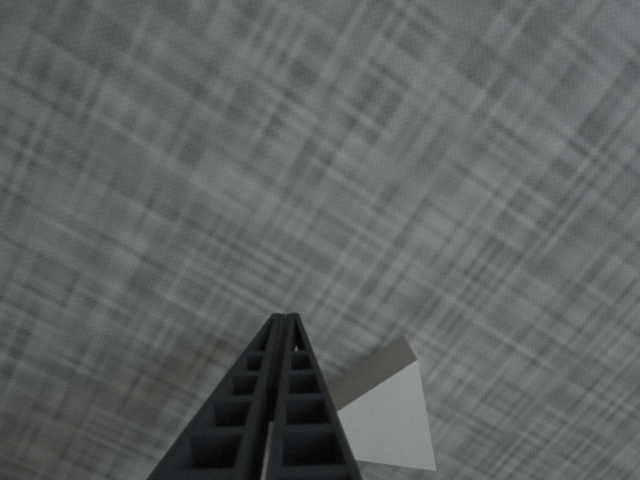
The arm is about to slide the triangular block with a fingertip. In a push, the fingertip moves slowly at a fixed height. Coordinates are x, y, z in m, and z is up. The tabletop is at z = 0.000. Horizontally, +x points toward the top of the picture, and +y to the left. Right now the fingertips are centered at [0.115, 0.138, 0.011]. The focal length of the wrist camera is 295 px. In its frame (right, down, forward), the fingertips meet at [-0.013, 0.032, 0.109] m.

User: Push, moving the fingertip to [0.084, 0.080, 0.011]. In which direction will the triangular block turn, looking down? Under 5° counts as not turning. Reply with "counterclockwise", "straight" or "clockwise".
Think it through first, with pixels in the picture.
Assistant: The push goes from [286, 326] to [432, 396].
In the picture, it goes mostly right.
The center of mass is at [373, 411]. Projected to the push's height, it's at [374, 416].
The push's line passes above the center of mass.
Pushing right, above the center of mass, turns it clockwise.
Answer: clockwise

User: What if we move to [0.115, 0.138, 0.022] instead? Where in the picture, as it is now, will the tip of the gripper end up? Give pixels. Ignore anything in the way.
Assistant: [283, 342]
